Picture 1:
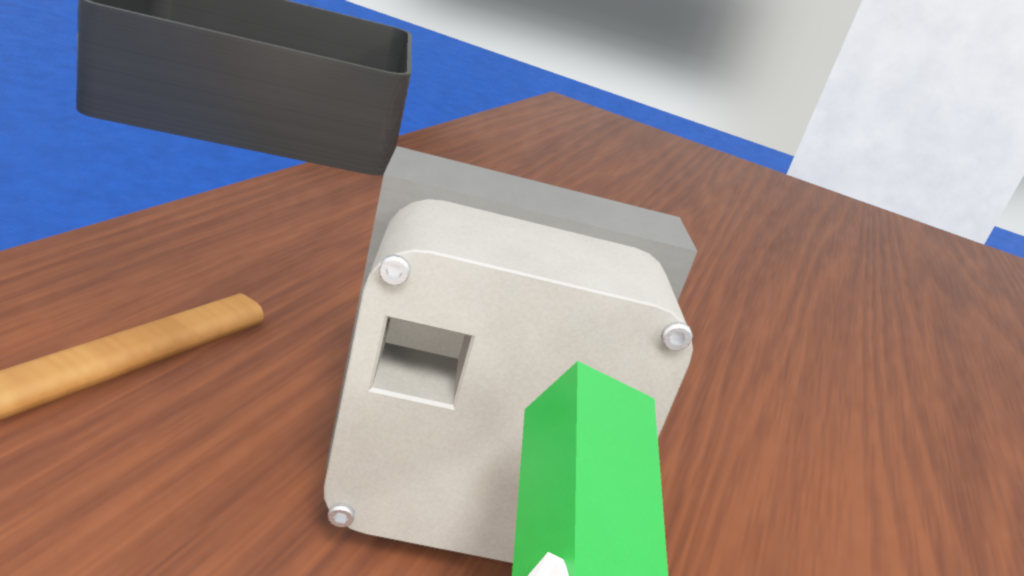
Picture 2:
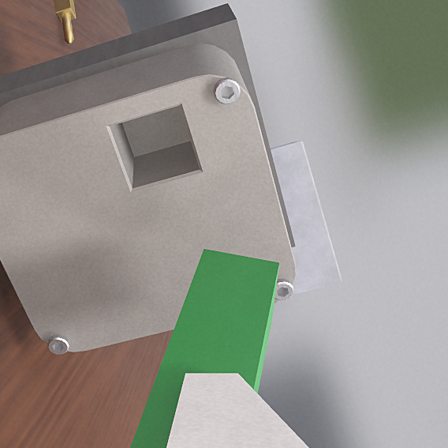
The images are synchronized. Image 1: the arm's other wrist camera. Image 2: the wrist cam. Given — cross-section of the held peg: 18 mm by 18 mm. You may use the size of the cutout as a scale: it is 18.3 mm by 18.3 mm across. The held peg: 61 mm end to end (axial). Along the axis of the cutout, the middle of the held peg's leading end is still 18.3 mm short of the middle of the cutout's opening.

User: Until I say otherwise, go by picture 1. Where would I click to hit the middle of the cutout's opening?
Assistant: (420, 364)
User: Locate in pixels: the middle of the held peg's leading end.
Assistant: (588, 403)
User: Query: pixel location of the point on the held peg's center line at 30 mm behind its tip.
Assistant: (588, 545)
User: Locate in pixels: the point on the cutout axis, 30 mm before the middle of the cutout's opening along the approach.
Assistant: (403, 450)
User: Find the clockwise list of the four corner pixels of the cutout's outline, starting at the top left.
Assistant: (387, 318), (471, 337), (452, 406), (371, 389)
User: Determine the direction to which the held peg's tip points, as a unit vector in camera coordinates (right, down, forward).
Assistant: [0.08, -0.69, 0.72]
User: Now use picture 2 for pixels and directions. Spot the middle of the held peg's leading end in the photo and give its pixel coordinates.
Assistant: (238, 284)
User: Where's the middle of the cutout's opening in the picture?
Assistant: (155, 149)
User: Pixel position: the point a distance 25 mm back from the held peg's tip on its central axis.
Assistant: (217, 359)
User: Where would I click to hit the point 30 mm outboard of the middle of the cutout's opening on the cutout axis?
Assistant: (155, 206)
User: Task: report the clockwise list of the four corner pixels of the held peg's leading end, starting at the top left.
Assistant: (203, 248), (279, 262), (272, 319), (201, 304)
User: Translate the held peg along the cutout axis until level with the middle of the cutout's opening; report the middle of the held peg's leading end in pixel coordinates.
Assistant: (230, 244)
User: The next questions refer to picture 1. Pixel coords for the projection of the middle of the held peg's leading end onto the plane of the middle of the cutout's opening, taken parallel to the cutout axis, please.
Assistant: (581, 355)
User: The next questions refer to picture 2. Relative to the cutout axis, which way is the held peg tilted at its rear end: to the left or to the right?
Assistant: left
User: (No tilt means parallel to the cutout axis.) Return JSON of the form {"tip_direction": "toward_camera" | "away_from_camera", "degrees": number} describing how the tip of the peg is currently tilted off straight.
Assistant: {"tip_direction": "toward_camera", "degrees": 3.4}
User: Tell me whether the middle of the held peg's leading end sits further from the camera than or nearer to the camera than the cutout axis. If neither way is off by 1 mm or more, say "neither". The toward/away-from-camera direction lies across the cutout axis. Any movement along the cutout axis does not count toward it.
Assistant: further
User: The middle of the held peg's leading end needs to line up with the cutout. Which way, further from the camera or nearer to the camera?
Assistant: nearer
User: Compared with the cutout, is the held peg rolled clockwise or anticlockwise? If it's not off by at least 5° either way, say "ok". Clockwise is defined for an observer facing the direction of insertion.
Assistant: clockwise
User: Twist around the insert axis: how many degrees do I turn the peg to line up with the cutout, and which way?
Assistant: 18.2°, counterclockwise
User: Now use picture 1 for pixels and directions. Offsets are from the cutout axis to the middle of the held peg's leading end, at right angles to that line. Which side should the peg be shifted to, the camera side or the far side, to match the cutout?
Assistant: The far side, 3 mm.
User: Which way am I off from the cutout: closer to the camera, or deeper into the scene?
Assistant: Closer to the camera.
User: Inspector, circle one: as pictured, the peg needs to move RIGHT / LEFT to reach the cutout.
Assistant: Left
